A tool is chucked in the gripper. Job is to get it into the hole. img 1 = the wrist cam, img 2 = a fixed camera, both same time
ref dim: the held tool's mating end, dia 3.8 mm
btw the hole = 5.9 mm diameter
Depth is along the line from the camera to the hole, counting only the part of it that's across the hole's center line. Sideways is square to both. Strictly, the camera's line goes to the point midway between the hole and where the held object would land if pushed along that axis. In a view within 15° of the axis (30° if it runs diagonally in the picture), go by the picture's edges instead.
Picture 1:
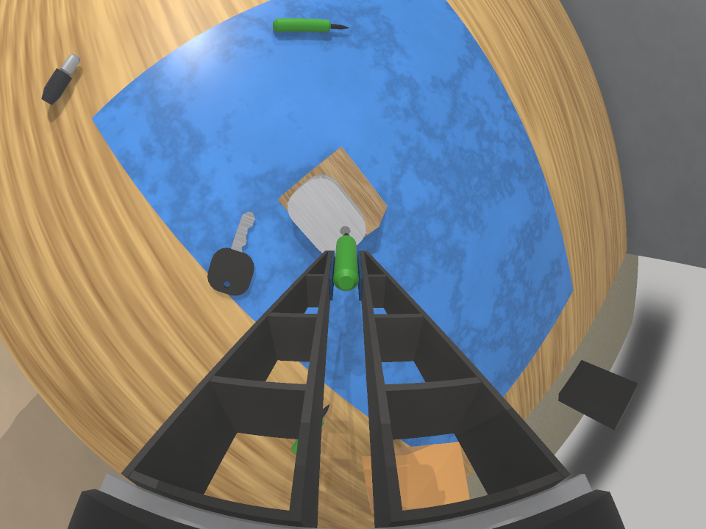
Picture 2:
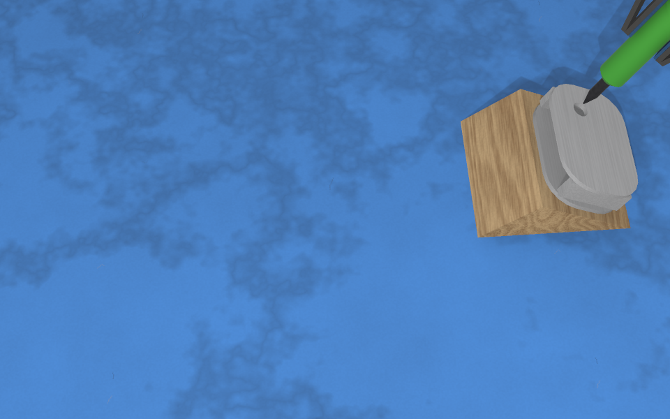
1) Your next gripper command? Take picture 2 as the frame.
It's lined up and straight, so guide it straight in.
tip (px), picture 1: [346, 232]
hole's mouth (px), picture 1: [345, 230]
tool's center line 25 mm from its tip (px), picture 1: [346, 251]
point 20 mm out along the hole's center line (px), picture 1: [344, 244]
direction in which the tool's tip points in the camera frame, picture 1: [-0.02, -0.46, 0.89]
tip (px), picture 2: [583, 103]
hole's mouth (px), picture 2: [580, 109]
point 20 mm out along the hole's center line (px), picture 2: [614, 75]
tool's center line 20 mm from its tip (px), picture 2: [618, 69]
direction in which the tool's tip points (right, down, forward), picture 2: [-0.44, 0.52, 0.73]
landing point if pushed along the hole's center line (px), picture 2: [579, 108]
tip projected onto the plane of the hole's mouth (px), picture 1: [346, 231]
